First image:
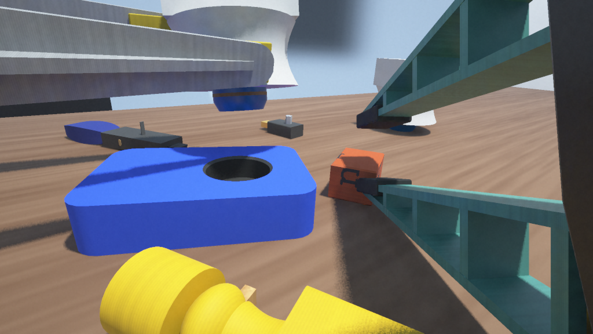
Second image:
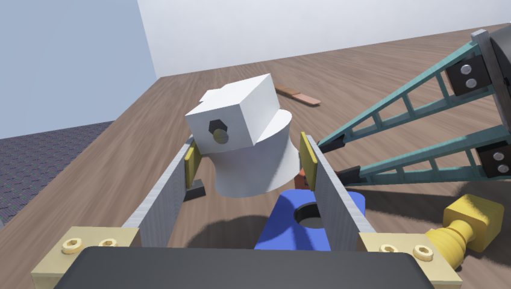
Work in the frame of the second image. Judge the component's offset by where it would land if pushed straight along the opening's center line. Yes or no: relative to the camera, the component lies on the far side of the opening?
Yes
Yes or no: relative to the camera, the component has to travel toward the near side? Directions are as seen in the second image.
Yes
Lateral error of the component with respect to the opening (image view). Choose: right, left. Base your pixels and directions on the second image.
Left
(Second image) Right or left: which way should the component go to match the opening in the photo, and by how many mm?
Right, 28.6 mm
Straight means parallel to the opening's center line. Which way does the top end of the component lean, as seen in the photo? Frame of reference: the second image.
Left
